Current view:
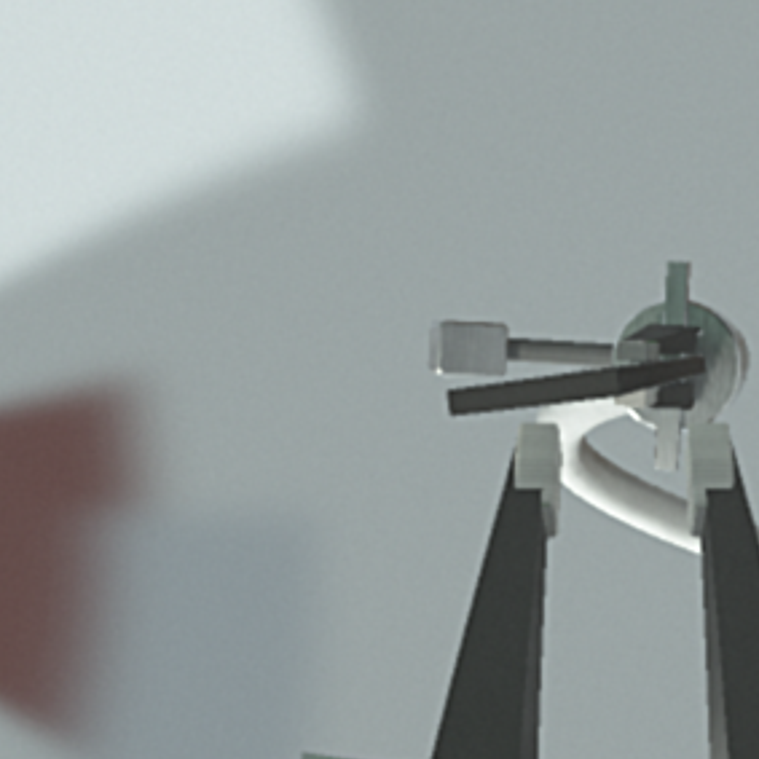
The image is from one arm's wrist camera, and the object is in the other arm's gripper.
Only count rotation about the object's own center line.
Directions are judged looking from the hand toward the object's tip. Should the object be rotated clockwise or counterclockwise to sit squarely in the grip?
Counterclockwise
